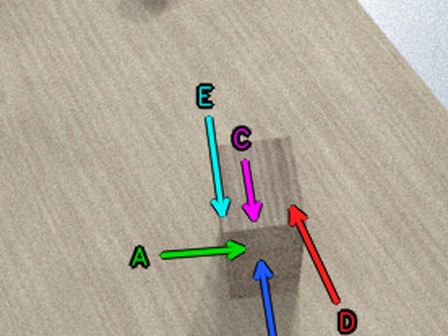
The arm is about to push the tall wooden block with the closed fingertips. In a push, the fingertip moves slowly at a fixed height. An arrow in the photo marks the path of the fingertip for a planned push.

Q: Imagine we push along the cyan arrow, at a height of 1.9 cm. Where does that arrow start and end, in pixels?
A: From [208, 118] to [222, 213]

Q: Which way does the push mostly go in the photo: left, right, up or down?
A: down

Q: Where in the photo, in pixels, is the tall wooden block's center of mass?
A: [258, 223]

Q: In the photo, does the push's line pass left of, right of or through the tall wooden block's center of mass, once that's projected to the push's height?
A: Left of it

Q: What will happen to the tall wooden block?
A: It slides, and turns counterclockwise by about 25° (seen from above).
